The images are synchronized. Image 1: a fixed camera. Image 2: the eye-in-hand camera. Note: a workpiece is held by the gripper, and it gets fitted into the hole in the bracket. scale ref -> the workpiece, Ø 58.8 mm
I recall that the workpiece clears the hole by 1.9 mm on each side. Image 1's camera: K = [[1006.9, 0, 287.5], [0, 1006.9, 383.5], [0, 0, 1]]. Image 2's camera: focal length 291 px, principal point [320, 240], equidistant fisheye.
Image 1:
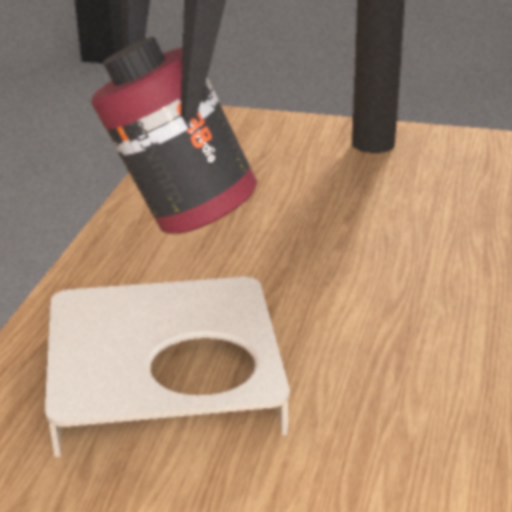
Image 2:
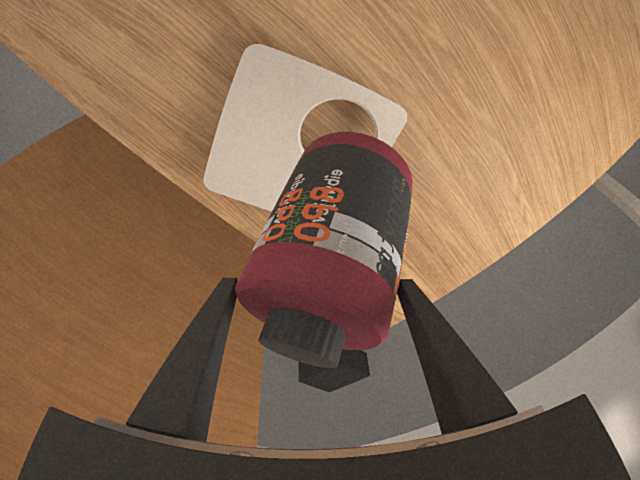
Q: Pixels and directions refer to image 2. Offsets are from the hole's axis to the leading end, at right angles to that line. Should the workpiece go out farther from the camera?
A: Yes

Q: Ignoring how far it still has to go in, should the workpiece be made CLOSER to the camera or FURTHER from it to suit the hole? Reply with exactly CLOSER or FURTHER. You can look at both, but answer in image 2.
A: FURTHER

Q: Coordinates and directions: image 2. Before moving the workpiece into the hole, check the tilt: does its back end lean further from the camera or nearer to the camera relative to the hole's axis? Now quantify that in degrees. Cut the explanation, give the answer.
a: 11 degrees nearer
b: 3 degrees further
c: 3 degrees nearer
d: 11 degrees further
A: d

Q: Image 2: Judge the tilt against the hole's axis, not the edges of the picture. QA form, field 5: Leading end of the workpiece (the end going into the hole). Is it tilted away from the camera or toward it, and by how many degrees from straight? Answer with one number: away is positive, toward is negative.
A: -11°
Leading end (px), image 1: [210, 207]
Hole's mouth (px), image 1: [202, 361]
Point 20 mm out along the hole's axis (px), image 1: [201, 333]
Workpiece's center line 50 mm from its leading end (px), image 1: [166, 123]
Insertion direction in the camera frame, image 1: [-0.01, 0.81, 0.59]
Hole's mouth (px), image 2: [338, 136]
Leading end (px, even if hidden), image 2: [355, 177]
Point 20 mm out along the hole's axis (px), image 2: [340, 144]
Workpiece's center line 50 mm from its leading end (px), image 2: [329, 259]
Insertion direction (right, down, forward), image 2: [-0.04, -0.62, 0.78]
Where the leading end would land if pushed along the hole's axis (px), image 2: [337, 125]
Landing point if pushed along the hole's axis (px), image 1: [216, 356]

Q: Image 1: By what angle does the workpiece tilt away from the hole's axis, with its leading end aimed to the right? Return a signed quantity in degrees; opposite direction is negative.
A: 24

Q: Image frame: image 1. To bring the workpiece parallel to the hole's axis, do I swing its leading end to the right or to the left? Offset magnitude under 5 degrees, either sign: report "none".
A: Left
